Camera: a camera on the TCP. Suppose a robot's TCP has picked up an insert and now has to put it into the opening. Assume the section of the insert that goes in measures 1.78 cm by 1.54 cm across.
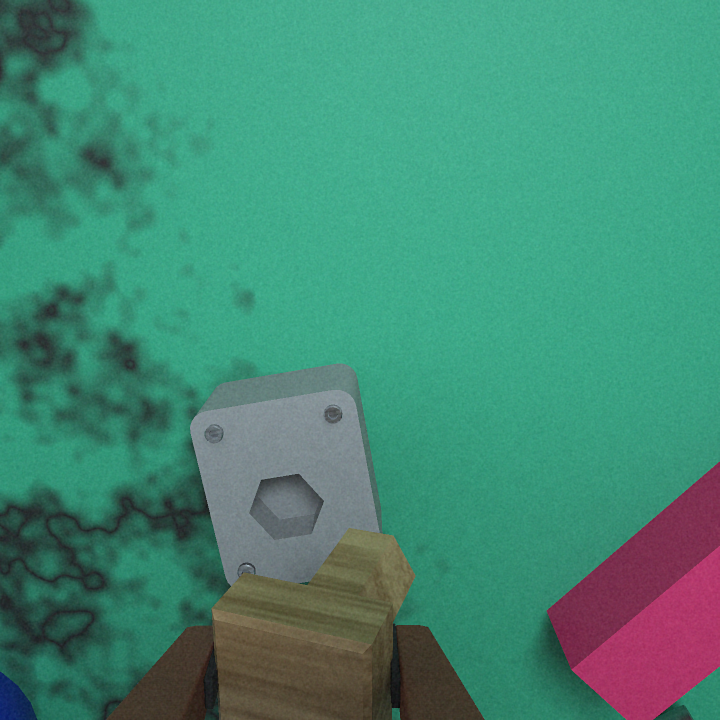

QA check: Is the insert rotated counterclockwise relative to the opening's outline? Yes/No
No

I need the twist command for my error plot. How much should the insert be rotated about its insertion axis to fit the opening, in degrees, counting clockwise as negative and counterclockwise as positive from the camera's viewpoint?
10°

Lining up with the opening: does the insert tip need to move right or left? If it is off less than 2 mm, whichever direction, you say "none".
left

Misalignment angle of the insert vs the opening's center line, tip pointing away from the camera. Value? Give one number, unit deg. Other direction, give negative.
-5

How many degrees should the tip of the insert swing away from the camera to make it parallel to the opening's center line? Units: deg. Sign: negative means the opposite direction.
5

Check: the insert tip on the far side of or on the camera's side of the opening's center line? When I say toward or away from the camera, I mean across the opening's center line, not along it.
camera's side

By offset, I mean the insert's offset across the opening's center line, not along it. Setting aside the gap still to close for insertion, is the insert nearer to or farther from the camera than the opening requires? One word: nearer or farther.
nearer
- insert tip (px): (371, 567)
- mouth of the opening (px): (286, 507)
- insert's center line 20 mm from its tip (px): (332, 630)
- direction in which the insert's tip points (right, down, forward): [0.33, -0.26, 0.91]
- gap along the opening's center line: 32.2 mm
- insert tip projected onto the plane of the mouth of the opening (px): (370, 496)
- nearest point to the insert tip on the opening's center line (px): (268, 579)
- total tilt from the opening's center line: 19°
